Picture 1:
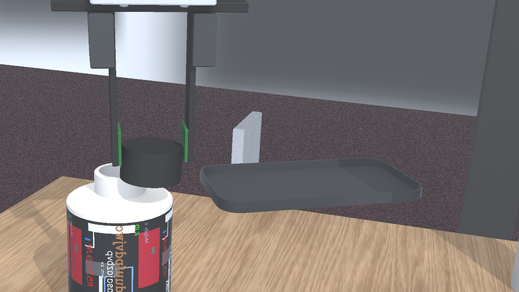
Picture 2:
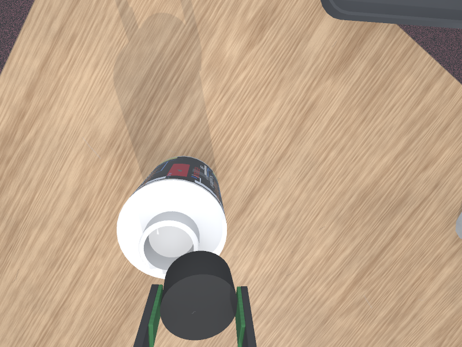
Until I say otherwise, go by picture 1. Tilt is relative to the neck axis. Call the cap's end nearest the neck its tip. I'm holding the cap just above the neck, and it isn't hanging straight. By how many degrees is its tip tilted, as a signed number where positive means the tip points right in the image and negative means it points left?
-2.7°
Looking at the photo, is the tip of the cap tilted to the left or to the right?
To the left.
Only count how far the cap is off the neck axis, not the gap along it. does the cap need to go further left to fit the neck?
yes
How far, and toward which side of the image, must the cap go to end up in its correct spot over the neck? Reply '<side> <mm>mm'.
left 19.8mm
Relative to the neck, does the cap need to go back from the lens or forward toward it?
Back from the lens, 18.4 mm.
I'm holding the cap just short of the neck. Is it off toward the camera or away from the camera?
It's off toward the camera.
